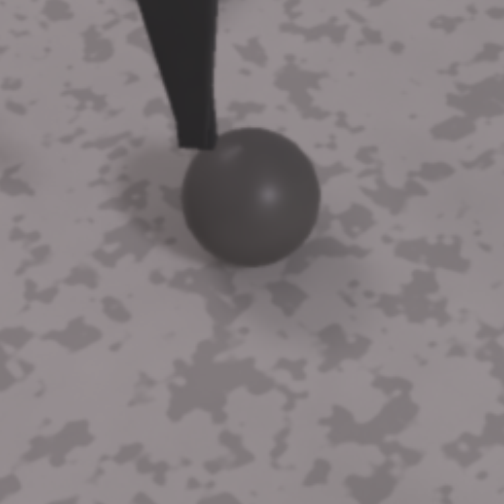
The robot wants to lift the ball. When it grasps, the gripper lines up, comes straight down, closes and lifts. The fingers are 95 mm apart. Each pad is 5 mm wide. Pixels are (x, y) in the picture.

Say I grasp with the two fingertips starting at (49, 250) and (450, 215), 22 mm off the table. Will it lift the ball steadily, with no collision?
No.
